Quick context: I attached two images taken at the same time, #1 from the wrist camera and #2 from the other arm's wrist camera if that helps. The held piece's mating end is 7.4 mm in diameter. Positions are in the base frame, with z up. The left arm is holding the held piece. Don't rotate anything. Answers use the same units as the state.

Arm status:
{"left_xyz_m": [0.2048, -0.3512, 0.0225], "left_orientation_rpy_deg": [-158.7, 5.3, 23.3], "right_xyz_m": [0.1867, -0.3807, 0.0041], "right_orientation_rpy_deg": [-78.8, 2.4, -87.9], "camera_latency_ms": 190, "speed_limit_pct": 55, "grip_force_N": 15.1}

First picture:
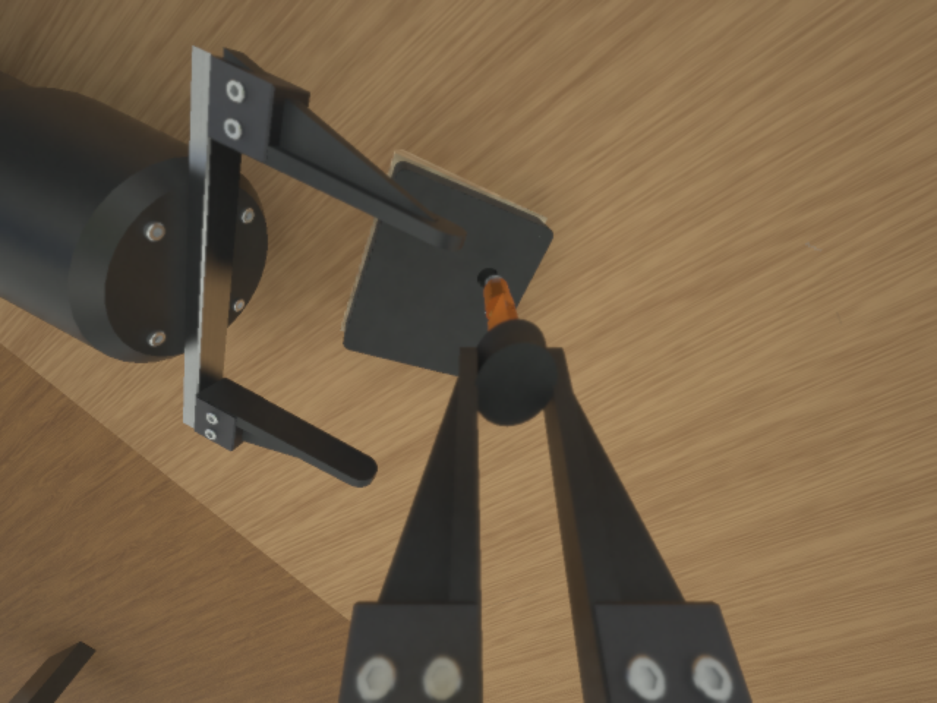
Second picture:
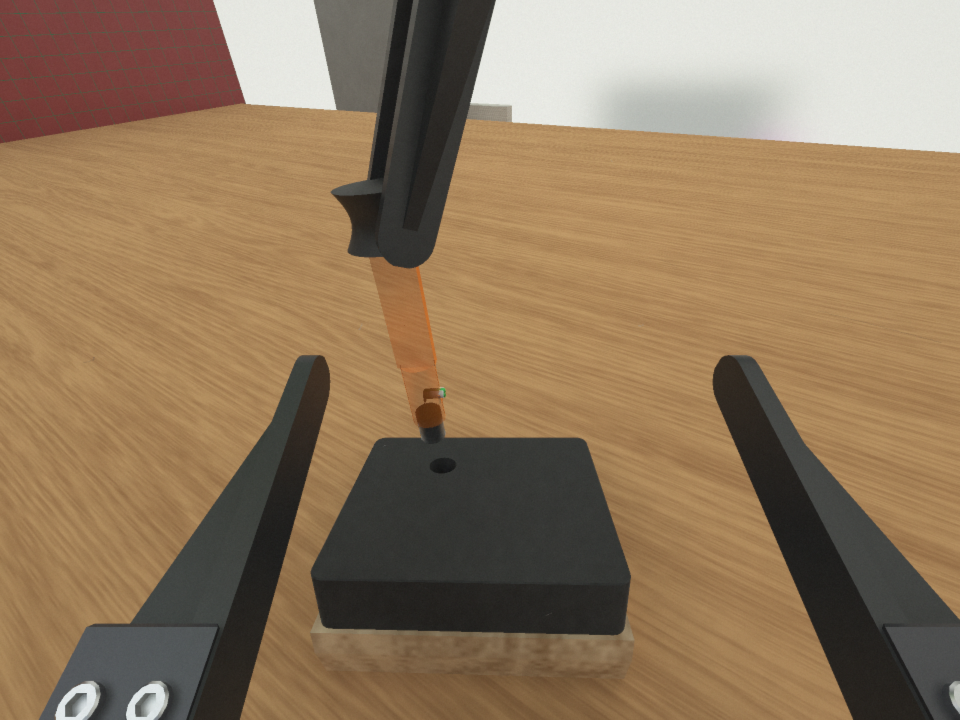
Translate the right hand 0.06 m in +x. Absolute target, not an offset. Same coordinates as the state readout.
[0.2467, -0.3807, 0.0041]
